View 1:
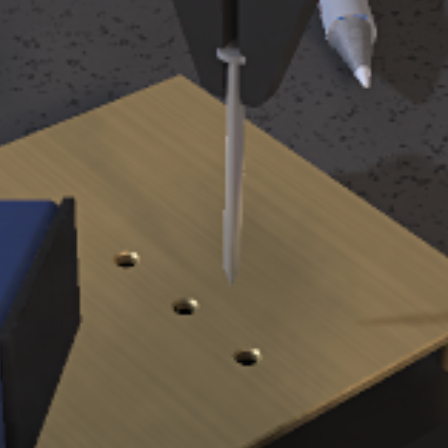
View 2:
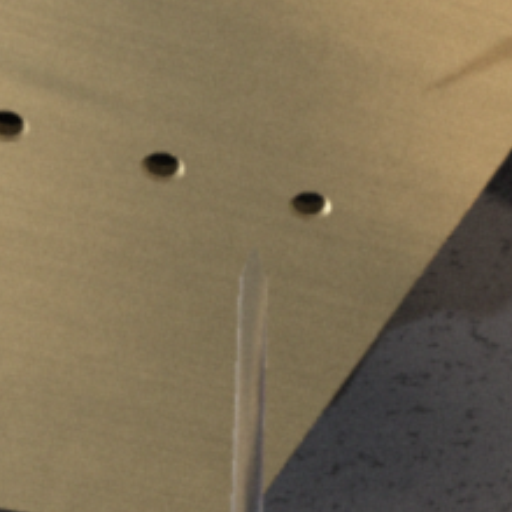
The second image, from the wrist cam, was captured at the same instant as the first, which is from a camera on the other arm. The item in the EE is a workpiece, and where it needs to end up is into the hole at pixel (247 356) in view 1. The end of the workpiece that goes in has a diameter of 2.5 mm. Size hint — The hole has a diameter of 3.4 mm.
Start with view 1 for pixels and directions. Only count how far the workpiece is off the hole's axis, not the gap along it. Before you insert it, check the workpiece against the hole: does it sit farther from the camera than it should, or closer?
Farther

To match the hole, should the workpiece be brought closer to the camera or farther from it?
Closer

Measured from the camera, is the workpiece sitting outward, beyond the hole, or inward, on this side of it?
Outward

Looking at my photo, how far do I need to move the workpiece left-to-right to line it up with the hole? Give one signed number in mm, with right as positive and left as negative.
+3 mm

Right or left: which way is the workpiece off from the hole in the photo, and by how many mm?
Left, 3 mm
